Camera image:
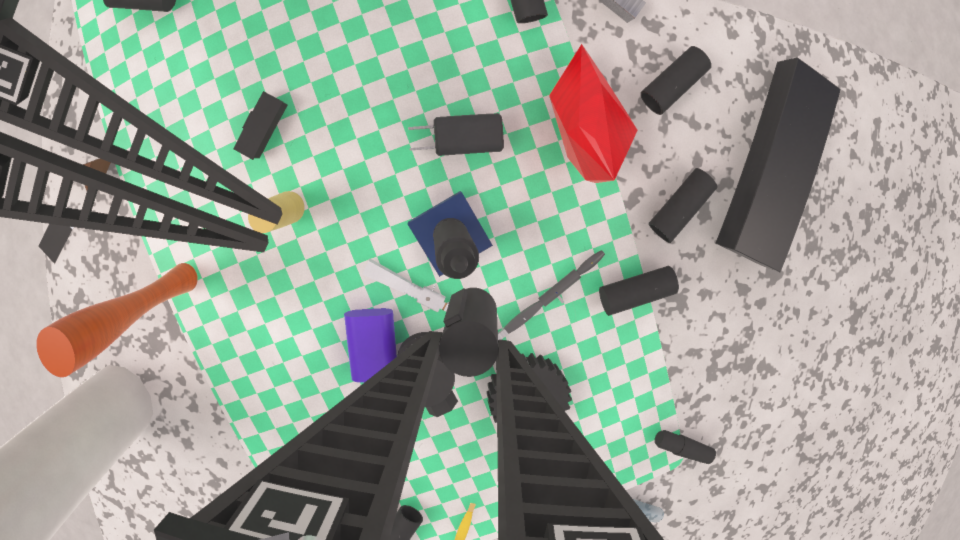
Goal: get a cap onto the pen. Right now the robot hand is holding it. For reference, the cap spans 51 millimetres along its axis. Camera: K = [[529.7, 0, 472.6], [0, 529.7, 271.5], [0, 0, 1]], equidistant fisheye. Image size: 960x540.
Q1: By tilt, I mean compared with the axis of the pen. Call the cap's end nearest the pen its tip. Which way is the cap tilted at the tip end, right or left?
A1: Right
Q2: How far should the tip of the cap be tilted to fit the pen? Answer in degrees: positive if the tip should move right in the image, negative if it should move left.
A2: -7°
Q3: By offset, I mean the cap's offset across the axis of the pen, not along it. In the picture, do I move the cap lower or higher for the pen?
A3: Move it higher in the picture.
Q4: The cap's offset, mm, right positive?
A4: 5.2 mm
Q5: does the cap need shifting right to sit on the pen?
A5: no
